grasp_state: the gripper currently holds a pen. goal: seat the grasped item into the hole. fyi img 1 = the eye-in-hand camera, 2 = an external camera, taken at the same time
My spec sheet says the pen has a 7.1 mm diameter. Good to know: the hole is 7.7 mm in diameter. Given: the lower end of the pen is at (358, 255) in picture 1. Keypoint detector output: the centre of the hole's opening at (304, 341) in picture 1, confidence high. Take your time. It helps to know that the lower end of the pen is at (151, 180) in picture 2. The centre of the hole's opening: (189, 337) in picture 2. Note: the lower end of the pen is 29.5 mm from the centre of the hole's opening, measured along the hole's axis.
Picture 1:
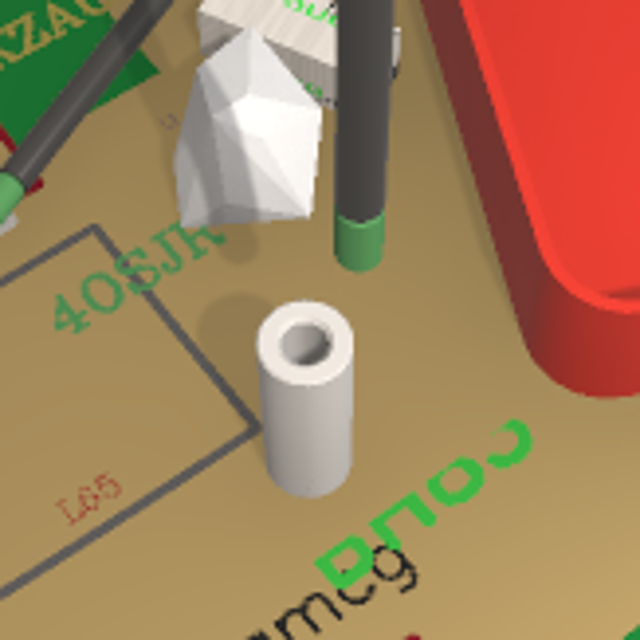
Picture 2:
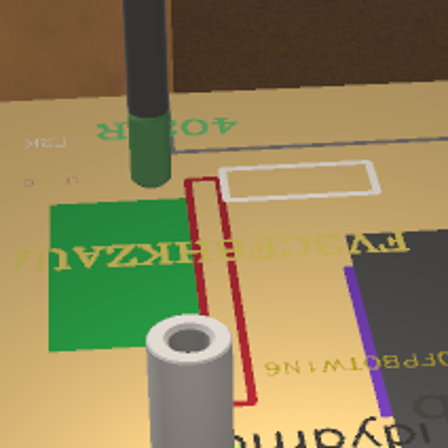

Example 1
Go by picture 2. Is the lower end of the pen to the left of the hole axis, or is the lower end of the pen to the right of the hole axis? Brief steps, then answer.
Bottom at (151, 180), hole at (189, 337)
Gap along the axis ≈ 29.5 mm
Pushed straight in, it lands at (157, 319)
Its miss has a component of 31.2 px to the left
Scale that way ≈ 5.5 px/mm
Offset = 31.2 / 5.5 = 5.7 mm
Answer: Left

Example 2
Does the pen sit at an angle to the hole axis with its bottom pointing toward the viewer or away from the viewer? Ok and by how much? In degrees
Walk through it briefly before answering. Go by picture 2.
If it were straight, the pen would be seen about 60° from end-on
It's seen about 60° from end-on
Its upper end leans 60 - 60 = 0°
Answer: 0°

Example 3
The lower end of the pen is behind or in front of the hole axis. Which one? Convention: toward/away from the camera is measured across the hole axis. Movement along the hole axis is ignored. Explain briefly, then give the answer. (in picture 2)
Picture 2: bottom at (151, 180), hole at (189, 337)
Picture 1: bottom at (358, 255), hole at (304, 341)
Let g be the gap along the axis, d the offset away from picture 2's camera, and s the offset to the right in picture 2
s ≈ -5.7 mm
In picture 2 it looks 27.6 mm out along the axis: 0.82 g + 0.58 d + 0.01 s = 27.6
In picture 1 it looks 12.4 mm out along the axis: 0.48 g - 0.73 d - 0.49 s = 12.4
Solving: g = 29.4 mm, d = 6.2 mm
Answer: Behind
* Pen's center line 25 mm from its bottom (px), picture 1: (361, 158)
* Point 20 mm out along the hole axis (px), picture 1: (303, 278)
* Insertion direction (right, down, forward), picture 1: [-0.05, 0.68, 0.73]
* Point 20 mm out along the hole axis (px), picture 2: (186, 244)
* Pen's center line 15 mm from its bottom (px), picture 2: (148, 104)
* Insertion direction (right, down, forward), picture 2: [0.00, 0.85, 0.53]
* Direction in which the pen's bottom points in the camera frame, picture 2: [0.00, 0.85, 0.53]
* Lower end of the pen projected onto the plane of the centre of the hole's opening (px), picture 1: (356, 350)

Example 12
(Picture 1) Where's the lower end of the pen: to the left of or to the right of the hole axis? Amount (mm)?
8.2 mm right
